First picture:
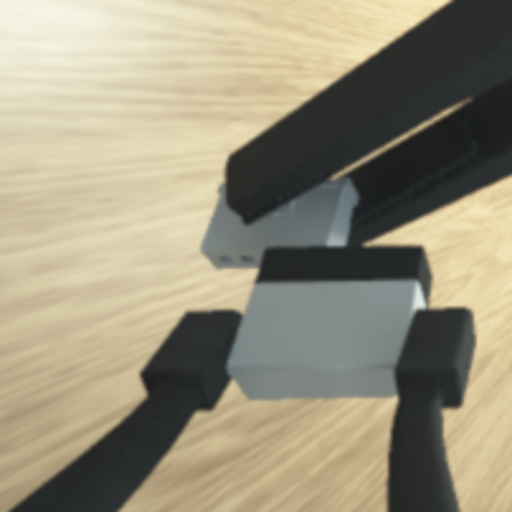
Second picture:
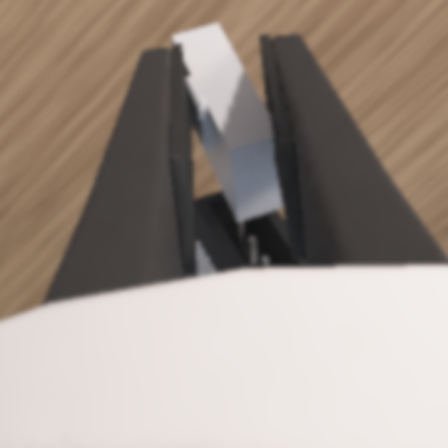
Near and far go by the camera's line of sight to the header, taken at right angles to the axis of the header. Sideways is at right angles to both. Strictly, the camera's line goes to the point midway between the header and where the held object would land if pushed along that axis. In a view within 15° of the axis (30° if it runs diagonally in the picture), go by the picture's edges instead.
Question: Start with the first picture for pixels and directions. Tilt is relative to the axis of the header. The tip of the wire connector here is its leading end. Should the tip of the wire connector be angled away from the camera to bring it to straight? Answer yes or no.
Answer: no
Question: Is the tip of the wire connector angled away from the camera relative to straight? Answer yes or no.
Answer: yes
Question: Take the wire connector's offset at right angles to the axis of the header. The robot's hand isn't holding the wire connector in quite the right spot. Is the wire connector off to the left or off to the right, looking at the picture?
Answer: It's off to the left.
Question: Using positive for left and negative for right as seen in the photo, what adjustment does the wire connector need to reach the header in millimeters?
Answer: -14 mm
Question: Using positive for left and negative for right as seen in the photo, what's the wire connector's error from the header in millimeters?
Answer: +14 mm
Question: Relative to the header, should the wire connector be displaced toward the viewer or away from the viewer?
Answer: Toward the viewer
